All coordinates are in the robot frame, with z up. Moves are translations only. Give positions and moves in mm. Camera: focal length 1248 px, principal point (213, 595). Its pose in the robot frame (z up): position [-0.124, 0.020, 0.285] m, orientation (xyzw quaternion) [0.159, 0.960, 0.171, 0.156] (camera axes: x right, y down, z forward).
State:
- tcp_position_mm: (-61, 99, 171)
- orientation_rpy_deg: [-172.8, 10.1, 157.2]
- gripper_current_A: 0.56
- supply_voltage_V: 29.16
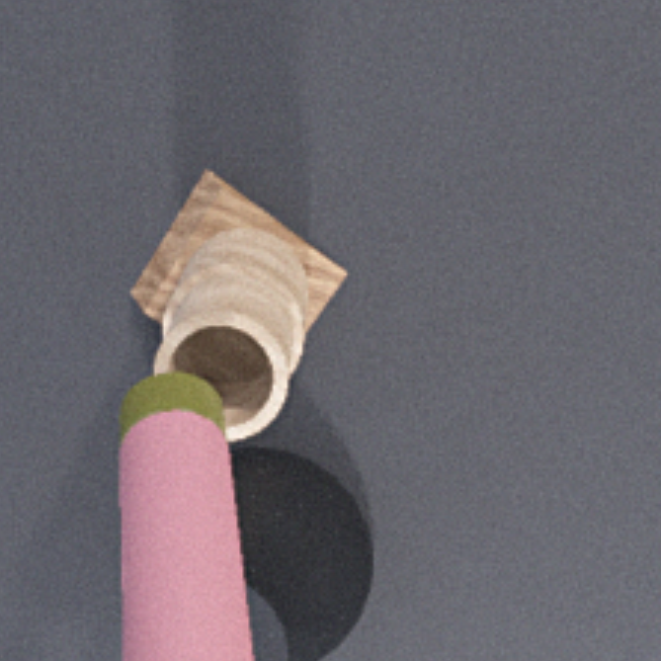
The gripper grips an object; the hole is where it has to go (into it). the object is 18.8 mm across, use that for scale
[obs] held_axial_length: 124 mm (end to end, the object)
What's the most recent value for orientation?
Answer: [-172.8, 10.1, 157.2]
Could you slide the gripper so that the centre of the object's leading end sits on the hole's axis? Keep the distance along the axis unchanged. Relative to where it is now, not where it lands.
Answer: (-8, 0, -1)
